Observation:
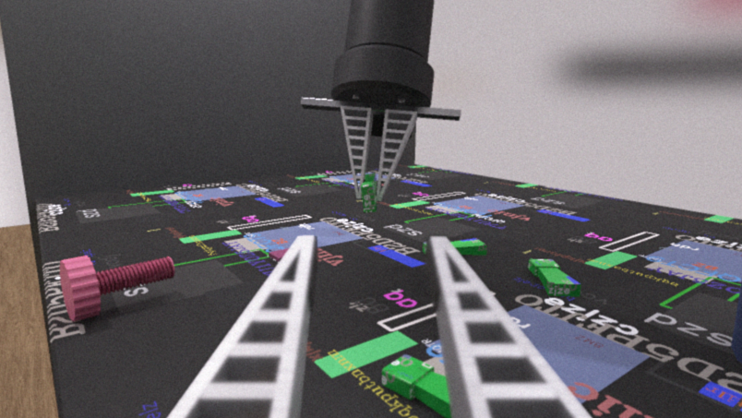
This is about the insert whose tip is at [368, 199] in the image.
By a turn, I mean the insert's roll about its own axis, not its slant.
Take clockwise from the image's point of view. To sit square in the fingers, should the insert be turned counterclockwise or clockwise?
Clockwise

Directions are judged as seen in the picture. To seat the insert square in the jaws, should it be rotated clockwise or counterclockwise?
Clockwise
